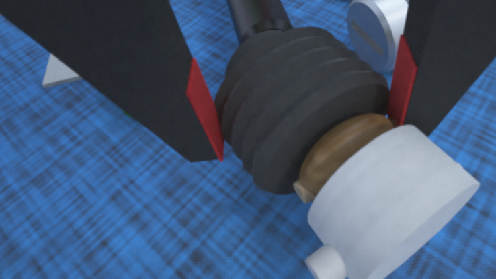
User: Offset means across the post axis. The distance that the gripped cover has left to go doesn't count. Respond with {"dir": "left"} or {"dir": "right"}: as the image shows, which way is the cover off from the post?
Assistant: {"dir": "left"}
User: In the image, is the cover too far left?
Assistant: Yes
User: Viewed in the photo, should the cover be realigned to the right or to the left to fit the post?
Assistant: Right
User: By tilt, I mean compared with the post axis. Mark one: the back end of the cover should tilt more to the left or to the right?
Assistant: left
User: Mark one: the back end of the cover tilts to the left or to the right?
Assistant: right
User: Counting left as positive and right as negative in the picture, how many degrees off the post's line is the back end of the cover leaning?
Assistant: -18.0°
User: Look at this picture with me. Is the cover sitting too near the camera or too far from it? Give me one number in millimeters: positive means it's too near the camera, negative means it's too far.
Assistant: +5 mm
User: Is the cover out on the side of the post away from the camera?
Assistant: No
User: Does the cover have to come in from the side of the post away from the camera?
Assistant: No
